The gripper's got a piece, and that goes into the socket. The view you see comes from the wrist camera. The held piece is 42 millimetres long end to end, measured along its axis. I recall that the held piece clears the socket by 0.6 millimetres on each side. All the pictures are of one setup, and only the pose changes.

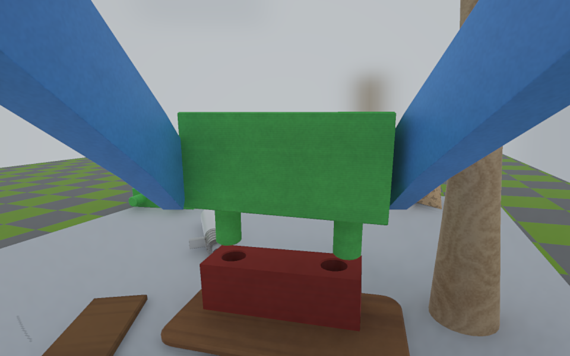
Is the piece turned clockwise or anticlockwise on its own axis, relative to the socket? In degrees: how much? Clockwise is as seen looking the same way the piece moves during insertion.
0°
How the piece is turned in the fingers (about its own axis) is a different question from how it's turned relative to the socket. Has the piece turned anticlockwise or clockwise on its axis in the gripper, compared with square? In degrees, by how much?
Clockwise, 15°
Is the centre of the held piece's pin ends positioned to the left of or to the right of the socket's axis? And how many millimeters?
Right, 1.2 mm

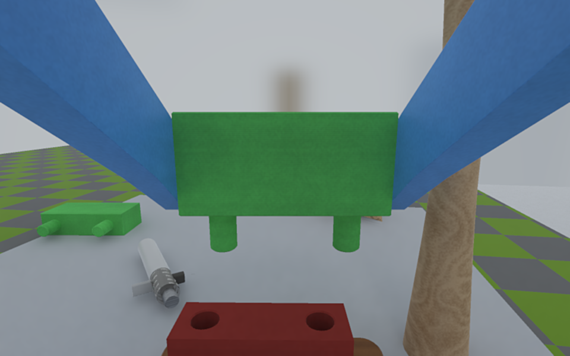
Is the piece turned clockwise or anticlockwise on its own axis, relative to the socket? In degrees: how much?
Anticlockwise, 1°
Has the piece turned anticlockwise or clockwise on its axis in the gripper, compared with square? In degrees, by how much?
0°
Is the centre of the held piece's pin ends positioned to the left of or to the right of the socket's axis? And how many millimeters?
Right, 7.6 mm

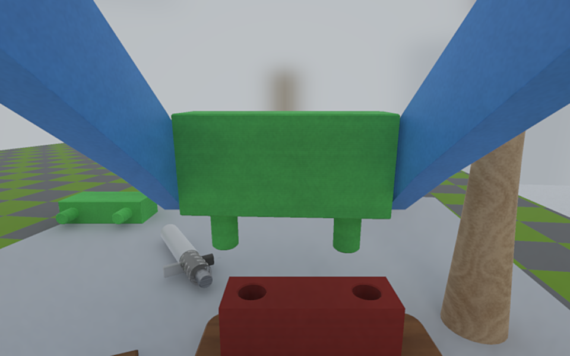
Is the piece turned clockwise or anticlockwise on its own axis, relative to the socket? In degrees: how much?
Clockwise, 3°
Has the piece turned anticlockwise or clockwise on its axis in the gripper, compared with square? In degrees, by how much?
Clockwise, 3°
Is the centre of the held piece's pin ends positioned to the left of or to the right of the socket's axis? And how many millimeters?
Left, 8.1 mm

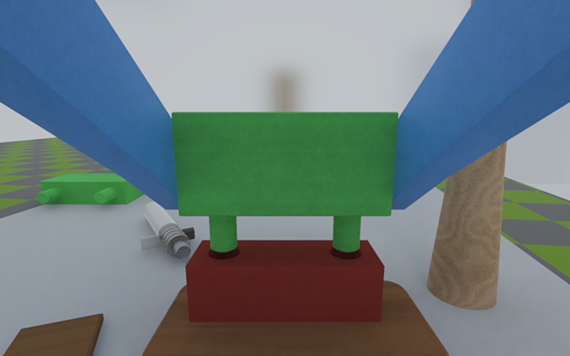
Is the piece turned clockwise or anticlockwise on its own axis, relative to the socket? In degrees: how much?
0°
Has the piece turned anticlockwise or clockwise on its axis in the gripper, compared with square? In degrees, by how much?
0°
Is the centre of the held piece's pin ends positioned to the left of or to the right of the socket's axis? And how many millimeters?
0.0 mm

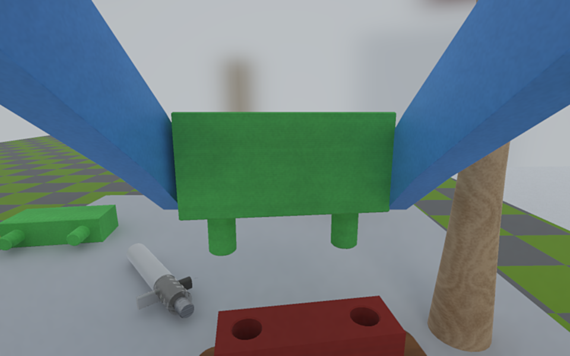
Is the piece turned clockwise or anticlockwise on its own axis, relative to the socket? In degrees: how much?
Clockwise, 1°
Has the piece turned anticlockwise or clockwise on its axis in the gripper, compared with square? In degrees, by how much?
Anticlockwise, 7°
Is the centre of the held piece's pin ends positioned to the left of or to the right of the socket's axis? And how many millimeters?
Left, 7.3 mm

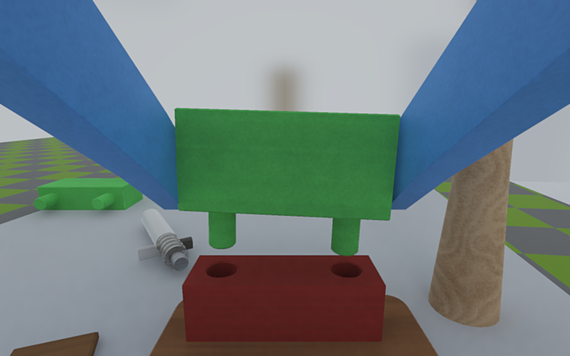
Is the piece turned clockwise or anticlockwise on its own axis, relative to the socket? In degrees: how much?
Clockwise, 3°
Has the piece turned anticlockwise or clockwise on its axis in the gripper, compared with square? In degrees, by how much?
Clockwise, 3°
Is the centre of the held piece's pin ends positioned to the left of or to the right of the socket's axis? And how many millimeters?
Left, 0.4 mm

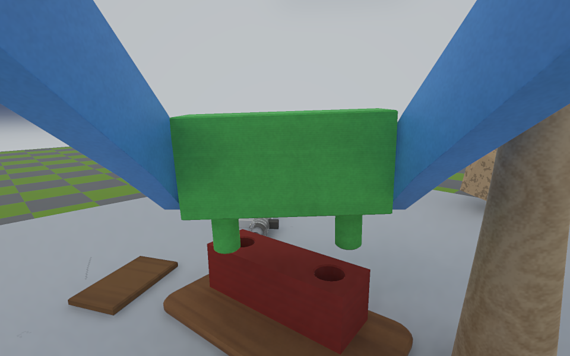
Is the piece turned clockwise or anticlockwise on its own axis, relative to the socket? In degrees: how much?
Anticlockwise, 38°
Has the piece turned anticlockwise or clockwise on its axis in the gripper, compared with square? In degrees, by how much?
0°
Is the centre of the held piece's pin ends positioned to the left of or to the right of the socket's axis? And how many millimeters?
Right, 2.2 mm

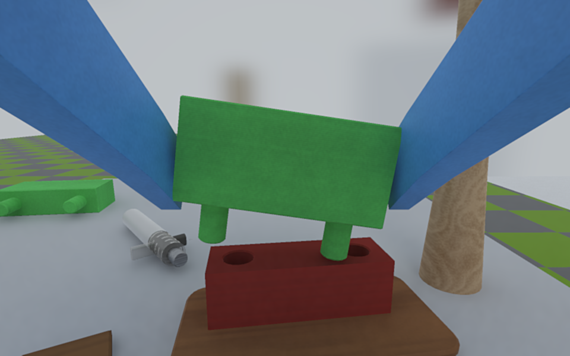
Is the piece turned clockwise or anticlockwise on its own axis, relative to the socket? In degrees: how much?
Clockwise, 8°
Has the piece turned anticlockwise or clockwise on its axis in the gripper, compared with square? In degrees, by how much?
0°
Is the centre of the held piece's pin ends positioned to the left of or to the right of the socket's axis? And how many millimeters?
Left, 8.2 mm
